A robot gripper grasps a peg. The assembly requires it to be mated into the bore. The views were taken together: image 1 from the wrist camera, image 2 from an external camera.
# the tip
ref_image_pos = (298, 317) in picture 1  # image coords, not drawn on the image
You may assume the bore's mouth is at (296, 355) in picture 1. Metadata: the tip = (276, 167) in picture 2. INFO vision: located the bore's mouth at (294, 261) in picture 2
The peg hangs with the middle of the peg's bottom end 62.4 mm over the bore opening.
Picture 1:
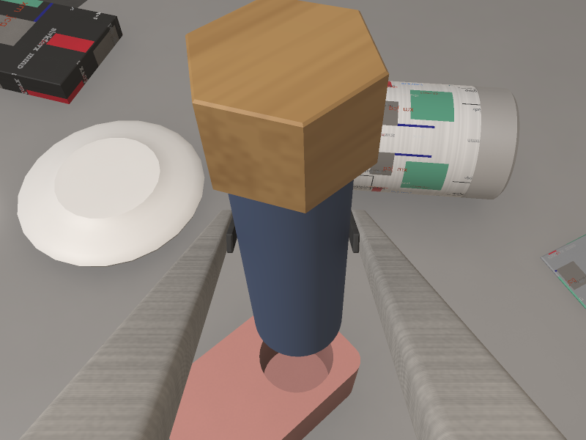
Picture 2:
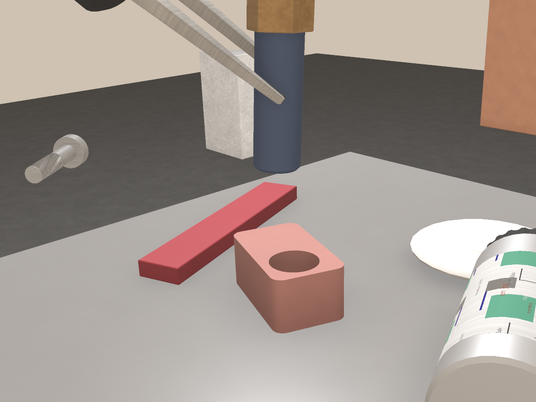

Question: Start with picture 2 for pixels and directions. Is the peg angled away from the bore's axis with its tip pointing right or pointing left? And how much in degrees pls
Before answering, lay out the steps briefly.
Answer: Tip at (276, 167)
50 mm back along its center line: (278, 86)
If it were straight, that would be at (274, 87)
The difference has a component of 4.6 px right
At about 1.69 px/mm, that's 4.6 / 1.69 = 2.7 mm
Its top leans asin(2.7 / 50) = 3° that way, so its tip points left
Answer: left, 3 degrees
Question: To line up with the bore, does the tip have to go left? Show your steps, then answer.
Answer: Tip at (276, 167), bore at (294, 261)
Gap along the axis ≈ 62.4 mm
Pushed straight in, it lands at (280, 259)
Its miss has a component of 14.1 px left
Scale that way ≈ 1.54 px/mm
Offset = 14.1 / 1.54 = 9.2 mm
Answer: no
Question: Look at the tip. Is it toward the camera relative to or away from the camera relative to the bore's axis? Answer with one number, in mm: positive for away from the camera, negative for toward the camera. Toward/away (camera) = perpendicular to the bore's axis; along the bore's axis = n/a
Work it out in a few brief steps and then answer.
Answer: Picture 2: tip at (276, 167), bore at (294, 261)
Picture 1: tip at (298, 317), bore at (296, 355)
Let g be the gap along the axis, d the offset away from picture 2's camera, and s the offset to the right in picture 2
s ≈ -9.1 mm
In picture 2 it looks 57.5 mm out along the axis: 0.9 g + 0.43 d + 0.01 s = 57.5
In picture 1 it looks 0.5 mm across the axis (right is positive): -0.94 d - 0.35 s = 0.5
Solving: g = 62.6 mm, d = 2.9 mm
Answer: 2.9
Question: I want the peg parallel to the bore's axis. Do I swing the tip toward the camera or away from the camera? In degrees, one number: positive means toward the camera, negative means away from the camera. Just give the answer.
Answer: -1
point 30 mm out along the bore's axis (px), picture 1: (296, 328)
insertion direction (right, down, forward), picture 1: [0.00, 0.56, 0.83]
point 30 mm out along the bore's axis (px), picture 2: (293, 217)
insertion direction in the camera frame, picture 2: [0.04, 0.94, 0.34]
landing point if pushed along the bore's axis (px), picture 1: (297, 376)
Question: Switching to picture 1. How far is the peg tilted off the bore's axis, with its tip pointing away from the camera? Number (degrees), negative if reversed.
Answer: -3
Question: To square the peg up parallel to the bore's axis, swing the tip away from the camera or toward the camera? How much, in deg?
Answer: away, 3 degrees
